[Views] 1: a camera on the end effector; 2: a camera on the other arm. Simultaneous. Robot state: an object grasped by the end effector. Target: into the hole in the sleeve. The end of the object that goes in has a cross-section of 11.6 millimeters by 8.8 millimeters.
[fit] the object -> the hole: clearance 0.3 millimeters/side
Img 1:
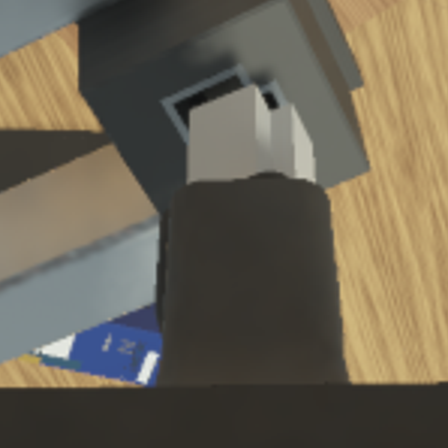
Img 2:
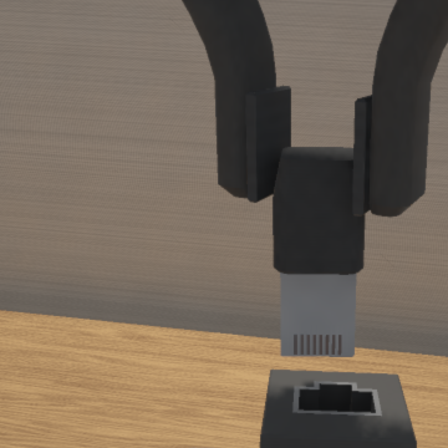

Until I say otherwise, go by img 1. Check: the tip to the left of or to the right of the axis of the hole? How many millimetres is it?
1.6 mm right

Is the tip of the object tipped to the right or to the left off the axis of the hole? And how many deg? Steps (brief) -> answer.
Tip at (248,143)
10 mm back along its center line: (249,208)
If it were straight, that would be at (258,207)
The difference has a component of 9.4 px to the left
At about 11.2 px/mm, that's 9.4 / 11.2 = 0.8 mm
Its tail end leans asin(0.8 / 10) = 5° that way, so its tip points to the right
Final answer: 5° right

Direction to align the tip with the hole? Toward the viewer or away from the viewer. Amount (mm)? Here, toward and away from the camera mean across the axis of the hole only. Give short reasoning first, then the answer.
Img 1: tip at (248,143), hole at (230,134)
Img 2: tip at (317,347), hole at (336,400)
Let g be the gap along the axis, d the offset away from img 1's camera, and s the offset to the right in img 1
s ≈ 1.6 mm
In img 1 it looks 1.0 mm out along the axis: 0.57 g + 0.82 d - 0.01 s = 1.0
In img 2 it looks 8.1 mm out along the axis: 0.89 g - 0.12 d + 0.45 s = 8.1
Solving: g = 7.7 mm, d = -4.1 mm
Final answer: 4.1 mm away

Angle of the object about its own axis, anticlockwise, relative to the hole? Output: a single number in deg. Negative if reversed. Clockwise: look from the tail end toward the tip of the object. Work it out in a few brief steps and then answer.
Across its tip, its midline runs from (206,159) to (291,126)
Matched to the hole, that would run from (206,159) to (291,126)
So it's rolled about 0°
Final answer: 0
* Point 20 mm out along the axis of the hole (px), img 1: (248,261)
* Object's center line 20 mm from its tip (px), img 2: (318,230)
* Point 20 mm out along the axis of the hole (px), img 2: (343,282)
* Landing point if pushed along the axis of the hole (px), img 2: (315,391)
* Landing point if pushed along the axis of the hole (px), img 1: (241,97)

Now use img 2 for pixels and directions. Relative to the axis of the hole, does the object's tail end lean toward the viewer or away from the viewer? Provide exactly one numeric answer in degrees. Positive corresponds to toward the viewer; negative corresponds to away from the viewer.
4

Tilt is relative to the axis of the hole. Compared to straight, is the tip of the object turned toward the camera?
No
